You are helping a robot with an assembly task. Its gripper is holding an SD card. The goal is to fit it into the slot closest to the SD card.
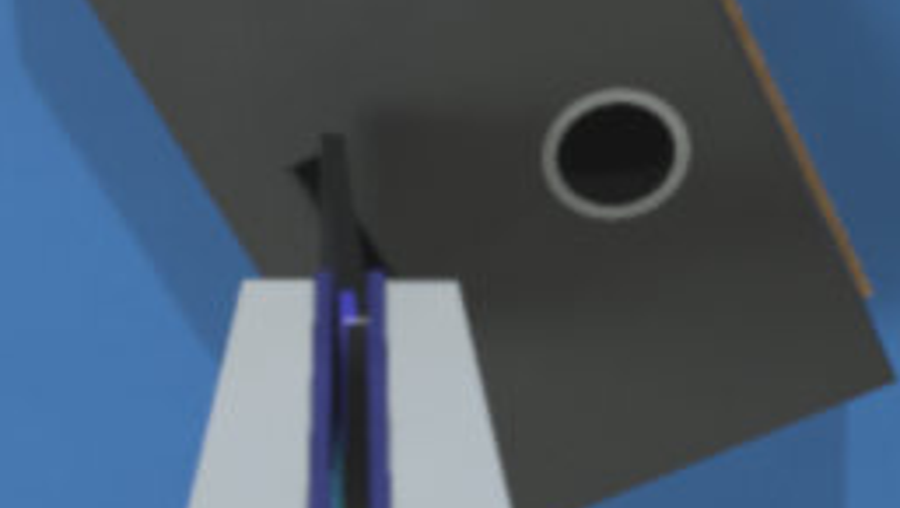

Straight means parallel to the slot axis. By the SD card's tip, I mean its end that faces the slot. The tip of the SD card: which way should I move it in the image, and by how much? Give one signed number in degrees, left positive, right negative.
-3°
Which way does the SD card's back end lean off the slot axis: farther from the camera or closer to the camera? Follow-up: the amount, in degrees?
Closer, 1°
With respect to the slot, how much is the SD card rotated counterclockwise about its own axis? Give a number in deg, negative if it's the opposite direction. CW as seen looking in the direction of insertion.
-27
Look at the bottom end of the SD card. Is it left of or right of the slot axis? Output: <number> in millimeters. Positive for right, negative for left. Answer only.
-3.1
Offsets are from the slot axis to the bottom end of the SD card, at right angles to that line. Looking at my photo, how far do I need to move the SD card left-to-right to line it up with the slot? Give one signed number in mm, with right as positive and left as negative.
+3.1 mm
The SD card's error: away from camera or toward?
Toward the camera.
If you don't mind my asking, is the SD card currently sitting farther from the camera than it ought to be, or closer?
closer
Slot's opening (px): [365, 265]
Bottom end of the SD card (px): [331, 247]
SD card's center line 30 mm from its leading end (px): [354, 434]
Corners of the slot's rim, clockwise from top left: [291, 171], [318, 159], [435, 355], [408, 367]
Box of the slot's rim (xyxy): [291, 159, 435, 367]
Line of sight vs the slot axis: 32°
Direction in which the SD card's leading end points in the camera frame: [-0.07, -0.44, 0.90]
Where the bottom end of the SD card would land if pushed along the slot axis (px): [331, 221]
